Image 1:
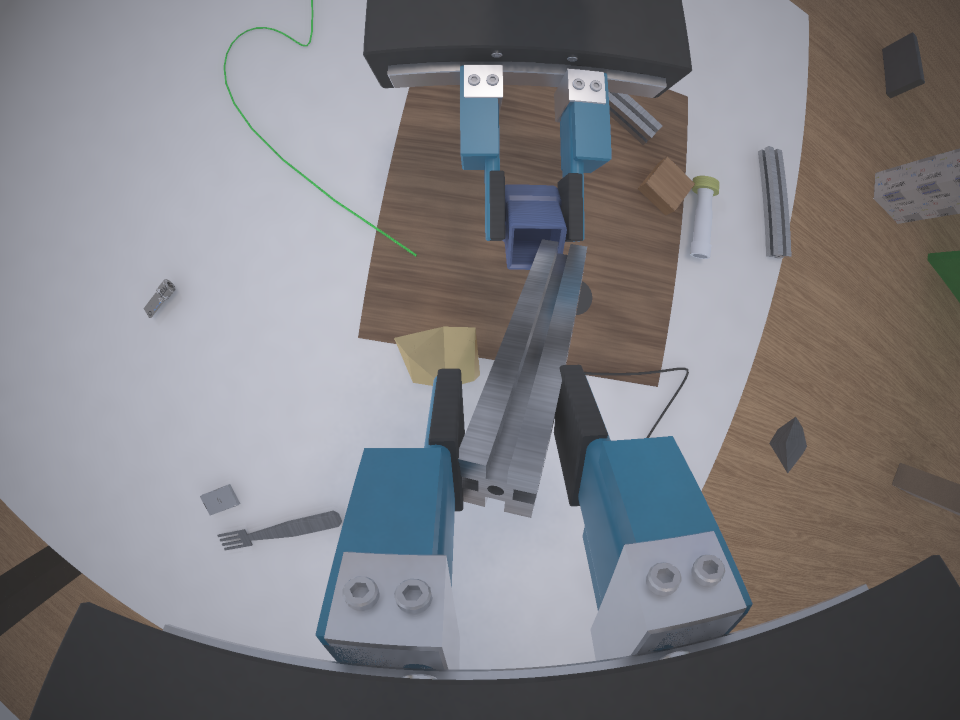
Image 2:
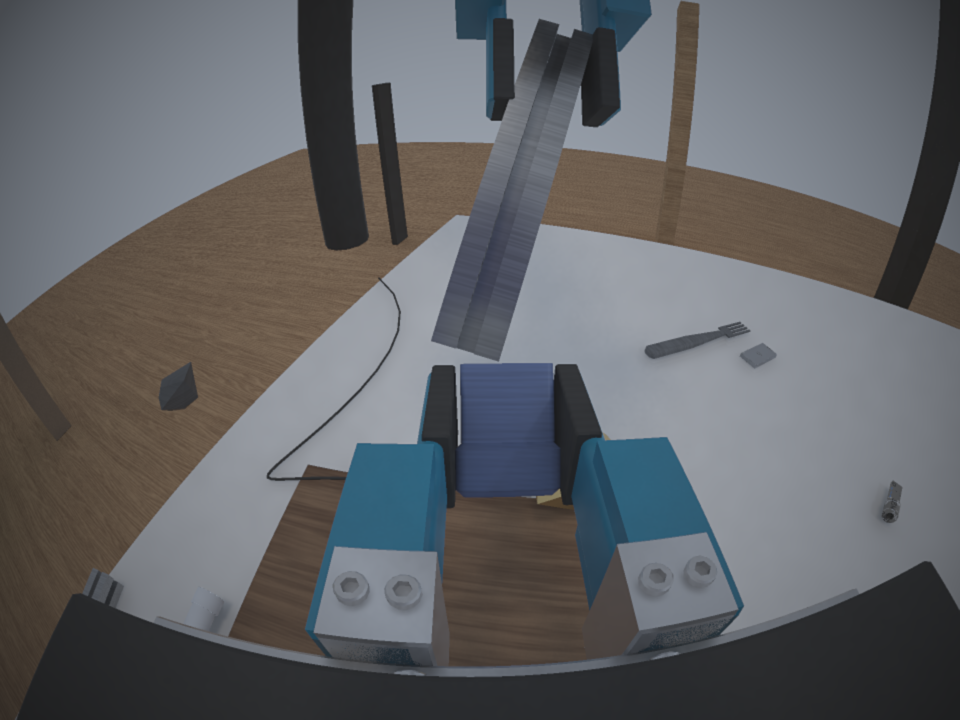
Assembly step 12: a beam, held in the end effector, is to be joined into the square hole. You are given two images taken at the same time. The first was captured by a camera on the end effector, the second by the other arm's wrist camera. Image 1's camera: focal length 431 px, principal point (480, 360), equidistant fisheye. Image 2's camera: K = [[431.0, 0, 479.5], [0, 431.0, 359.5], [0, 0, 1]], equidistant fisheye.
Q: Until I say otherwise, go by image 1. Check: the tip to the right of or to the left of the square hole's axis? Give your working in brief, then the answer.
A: Tip at (562, 262), square hole at (536, 248)
Gap along the axis ≈ 6.1 mm
Pushed straight in, it lands at (560, 254)
Its miss has a component of 22.3 px right
Scale that way ≈ 2.2 px/mm
Offset = 22.3 / 2.2 = 10.1 mm
=> Right
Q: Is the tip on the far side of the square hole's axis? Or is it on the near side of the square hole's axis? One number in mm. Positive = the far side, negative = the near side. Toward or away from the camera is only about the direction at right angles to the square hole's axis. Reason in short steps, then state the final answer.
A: Image 1: tip at (562, 262), square hole at (536, 248)
Image 2: tip at (465, 350), square hole at (504, 368)
Let g be the gap along the axis, d the offset away from image 1's camera, and s the offset to the right in image 1
s ≈ 10.2 mm
In image 1 it looks 8.1 mm out along the axis: 0.63 g + 0.78 d - 0.03 s = 8.1
In image 2 it looks 5.8 mm out along the axis: 0.99 g - 0.11 d + 0.04 s = 5.8
Solving: g = 6.1 mm, d = 5.9 mm
=> 5.9
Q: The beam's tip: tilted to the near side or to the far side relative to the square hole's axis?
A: Far side
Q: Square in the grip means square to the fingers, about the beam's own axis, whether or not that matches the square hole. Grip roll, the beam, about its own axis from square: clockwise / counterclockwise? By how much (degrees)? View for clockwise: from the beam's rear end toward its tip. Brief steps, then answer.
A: Across its tip, its midline runs from (540, 259) to (584, 266)
Square in the fingers, that would run from (540, 259) to (584, 265)
So it's rolled about 2° clockwise
=> 2° clockwise
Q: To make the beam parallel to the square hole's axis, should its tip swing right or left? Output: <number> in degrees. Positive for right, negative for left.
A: -14
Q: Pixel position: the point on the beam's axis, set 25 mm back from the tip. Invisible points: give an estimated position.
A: (554, 291)
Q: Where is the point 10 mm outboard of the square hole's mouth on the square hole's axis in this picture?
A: (538, 262)
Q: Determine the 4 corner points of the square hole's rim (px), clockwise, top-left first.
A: (514, 229), (561, 230), (555, 266), (512, 266)
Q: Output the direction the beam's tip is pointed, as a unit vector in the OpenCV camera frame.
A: [0.28, -0.64, 0.71]
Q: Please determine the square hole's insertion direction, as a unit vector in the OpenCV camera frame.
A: [-0.02, -0.80, 0.60]
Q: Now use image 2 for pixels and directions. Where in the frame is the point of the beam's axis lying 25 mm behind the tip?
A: (489, 272)
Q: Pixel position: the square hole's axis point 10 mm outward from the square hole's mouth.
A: (503, 335)
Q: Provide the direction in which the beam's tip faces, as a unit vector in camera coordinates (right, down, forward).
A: [-0.29, 0.96, 0.05]
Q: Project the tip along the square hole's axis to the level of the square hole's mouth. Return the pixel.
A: (465, 370)
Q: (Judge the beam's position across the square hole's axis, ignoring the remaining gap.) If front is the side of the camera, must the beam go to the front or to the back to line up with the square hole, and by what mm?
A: To the front, 2.8 mm.
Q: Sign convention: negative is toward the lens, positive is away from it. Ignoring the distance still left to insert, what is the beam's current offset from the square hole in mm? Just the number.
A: 2.8
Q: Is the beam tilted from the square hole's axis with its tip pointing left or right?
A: Left
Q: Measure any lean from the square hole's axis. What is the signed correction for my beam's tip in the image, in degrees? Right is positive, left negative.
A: 18°
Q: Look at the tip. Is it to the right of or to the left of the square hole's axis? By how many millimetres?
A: 11.5 mm left
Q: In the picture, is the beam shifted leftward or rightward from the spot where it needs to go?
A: It's shifted leftward.
